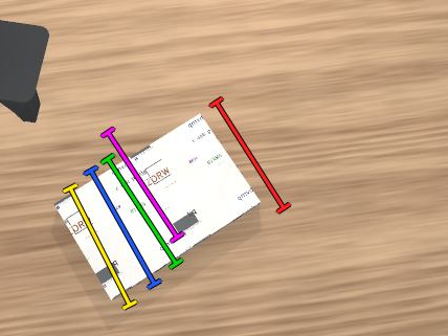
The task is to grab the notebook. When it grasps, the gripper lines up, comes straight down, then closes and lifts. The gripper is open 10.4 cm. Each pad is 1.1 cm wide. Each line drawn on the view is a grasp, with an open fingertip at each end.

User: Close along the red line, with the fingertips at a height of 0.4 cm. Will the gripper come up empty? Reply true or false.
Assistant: true
